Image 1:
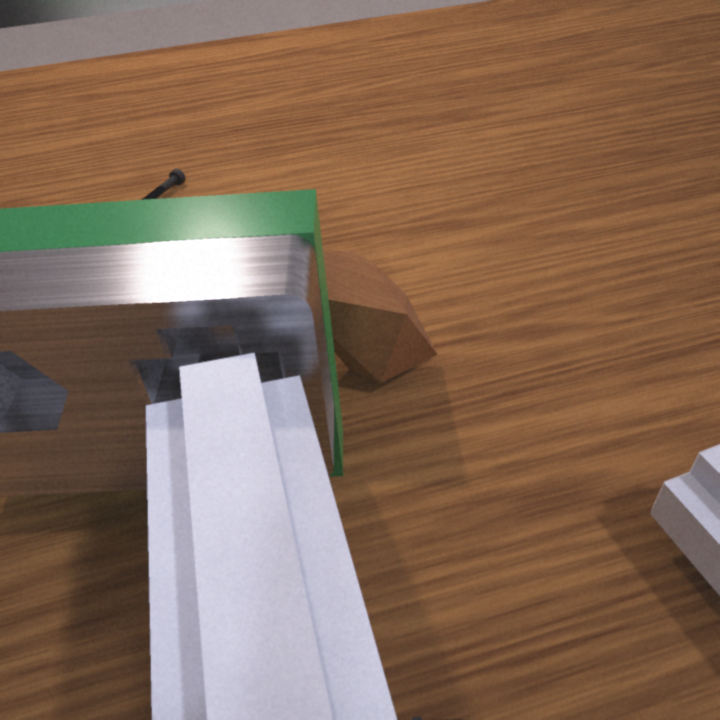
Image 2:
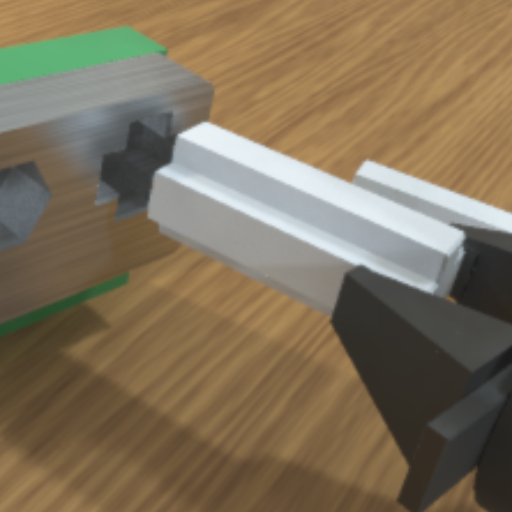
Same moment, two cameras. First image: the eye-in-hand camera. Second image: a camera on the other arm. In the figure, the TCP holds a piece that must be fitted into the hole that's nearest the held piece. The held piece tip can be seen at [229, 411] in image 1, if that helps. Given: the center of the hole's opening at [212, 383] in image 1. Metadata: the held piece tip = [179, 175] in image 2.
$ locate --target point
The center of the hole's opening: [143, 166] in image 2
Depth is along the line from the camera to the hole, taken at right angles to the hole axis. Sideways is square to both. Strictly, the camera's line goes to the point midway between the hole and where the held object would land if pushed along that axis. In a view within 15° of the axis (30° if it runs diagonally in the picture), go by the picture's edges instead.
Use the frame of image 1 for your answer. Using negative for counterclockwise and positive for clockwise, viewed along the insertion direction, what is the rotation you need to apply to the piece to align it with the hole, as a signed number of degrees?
-2°

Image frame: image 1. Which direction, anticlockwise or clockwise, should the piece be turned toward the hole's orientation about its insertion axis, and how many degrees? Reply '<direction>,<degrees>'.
anticlockwise,2

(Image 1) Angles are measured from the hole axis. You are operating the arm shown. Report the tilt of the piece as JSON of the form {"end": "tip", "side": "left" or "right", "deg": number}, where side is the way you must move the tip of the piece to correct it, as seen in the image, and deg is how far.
{"end": "tip", "side": "right", "deg": 12}

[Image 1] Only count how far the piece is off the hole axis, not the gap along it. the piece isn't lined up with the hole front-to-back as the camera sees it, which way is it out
forward, toward the camera

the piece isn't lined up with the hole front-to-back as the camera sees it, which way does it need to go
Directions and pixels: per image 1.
back, away from the camera

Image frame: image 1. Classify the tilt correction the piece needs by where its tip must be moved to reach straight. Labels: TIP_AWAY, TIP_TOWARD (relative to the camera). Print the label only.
TIP_TOWARD
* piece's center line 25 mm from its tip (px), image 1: [242, 493]
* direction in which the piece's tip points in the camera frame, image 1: [-0.25, -0.64, 0.72]
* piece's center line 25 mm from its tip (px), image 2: [244, 205]
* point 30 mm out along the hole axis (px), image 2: [206, 210]
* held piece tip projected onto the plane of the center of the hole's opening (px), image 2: [157, 160]
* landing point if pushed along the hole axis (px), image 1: [235, 379]

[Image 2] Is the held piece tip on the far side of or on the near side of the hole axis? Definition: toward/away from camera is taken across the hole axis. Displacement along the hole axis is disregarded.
far side

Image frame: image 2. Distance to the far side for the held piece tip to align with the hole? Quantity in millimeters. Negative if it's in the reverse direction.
-4
